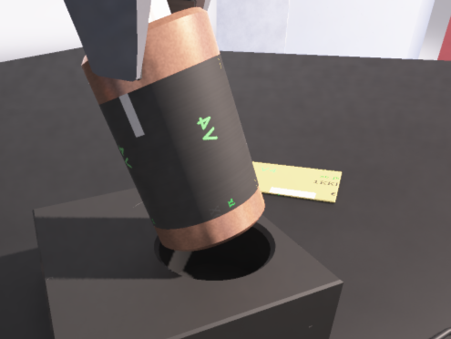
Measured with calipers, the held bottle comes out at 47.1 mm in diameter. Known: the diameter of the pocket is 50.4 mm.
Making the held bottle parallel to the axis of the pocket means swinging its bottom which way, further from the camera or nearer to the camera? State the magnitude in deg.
Further, 7 degrees

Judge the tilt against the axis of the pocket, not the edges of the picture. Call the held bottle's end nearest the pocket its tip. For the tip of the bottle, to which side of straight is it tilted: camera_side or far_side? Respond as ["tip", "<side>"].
["tip", "camera_side"]

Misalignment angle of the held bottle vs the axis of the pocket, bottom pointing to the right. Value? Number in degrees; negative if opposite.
19

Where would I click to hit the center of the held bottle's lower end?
(212, 224)

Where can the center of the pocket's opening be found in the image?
(214, 242)

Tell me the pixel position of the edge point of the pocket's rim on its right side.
(270, 242)

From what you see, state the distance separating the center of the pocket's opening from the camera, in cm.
17.0 cm

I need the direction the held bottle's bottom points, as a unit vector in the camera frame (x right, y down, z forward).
[0.35, 0.83, 0.43]

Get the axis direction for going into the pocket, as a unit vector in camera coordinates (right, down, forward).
[0.04, 0.81, 0.58]

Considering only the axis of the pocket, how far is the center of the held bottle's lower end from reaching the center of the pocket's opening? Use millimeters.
10.1 mm

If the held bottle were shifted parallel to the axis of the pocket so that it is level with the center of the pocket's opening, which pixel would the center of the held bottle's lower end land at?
(212, 243)

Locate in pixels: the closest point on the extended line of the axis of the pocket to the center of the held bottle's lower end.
(213, 223)
